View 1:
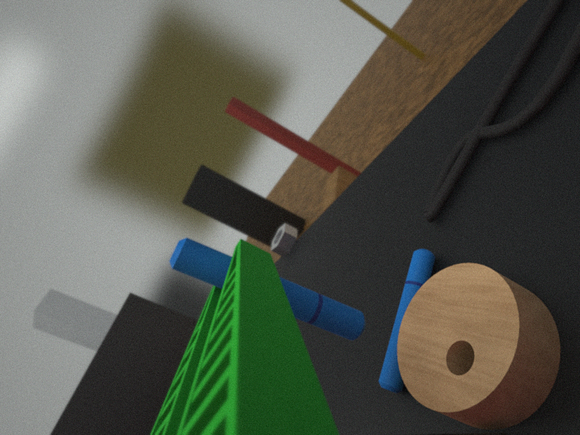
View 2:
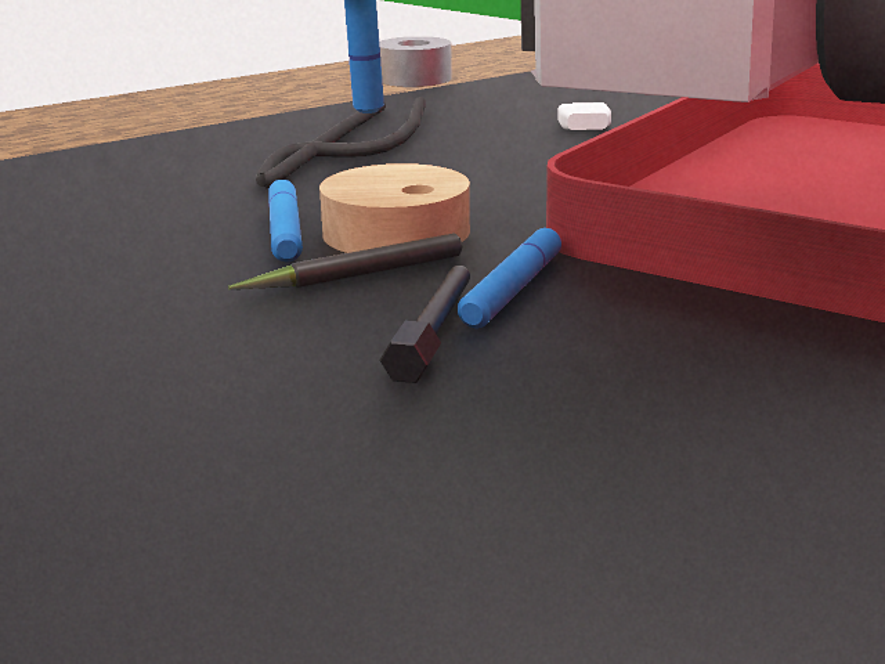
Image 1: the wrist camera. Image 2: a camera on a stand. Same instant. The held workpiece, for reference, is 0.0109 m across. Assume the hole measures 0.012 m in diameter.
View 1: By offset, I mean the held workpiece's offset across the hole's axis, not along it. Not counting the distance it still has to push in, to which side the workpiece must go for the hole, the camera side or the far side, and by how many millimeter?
To the camera side, 16 mm.

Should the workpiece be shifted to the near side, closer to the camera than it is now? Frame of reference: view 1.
Yes

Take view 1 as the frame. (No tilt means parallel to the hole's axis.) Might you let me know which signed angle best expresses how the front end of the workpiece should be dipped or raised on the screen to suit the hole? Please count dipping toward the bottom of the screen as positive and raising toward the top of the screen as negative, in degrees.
+2°

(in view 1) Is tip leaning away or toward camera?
toward

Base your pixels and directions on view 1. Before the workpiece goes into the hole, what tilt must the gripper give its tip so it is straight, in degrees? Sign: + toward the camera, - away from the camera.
-2°
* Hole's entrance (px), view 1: (459, 357)
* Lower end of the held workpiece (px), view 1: (359, 327)
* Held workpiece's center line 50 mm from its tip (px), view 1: (234, 275)
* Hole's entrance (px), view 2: (417, 189)
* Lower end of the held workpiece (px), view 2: (369, 110)
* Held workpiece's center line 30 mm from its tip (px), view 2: (362, 24)
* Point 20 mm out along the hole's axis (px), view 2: (416, 136)
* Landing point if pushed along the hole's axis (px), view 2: (372, 194)
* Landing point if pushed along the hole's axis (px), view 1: (424, 357)

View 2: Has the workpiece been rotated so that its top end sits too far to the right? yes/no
no

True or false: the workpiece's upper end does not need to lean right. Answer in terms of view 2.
false

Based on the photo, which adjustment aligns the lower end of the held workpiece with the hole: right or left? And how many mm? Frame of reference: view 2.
Right, 16 mm

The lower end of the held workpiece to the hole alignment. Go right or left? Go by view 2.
Right
